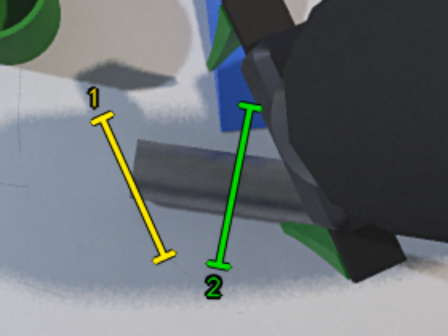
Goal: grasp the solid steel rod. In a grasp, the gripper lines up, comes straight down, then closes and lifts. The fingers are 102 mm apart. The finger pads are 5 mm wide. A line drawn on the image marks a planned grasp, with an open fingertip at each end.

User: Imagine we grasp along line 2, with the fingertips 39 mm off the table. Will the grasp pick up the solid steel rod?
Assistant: No
